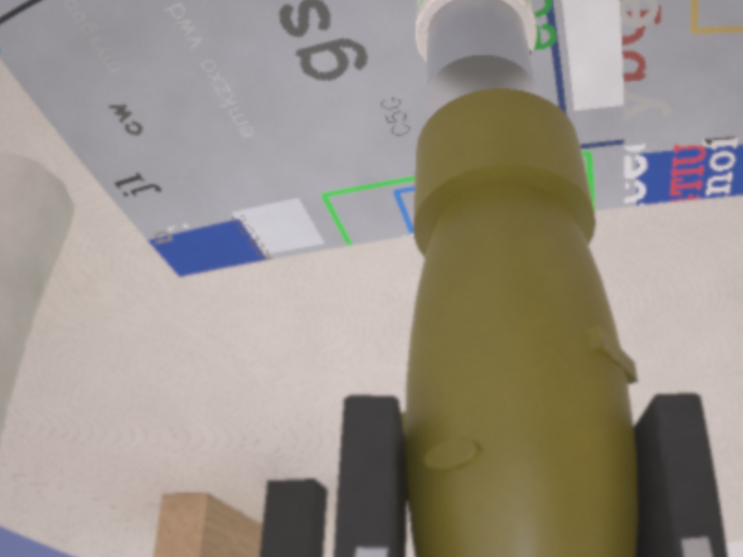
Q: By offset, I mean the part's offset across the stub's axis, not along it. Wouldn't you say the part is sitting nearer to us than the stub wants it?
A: Yes
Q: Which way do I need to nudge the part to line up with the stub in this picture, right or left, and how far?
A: Left, 2.4 mm
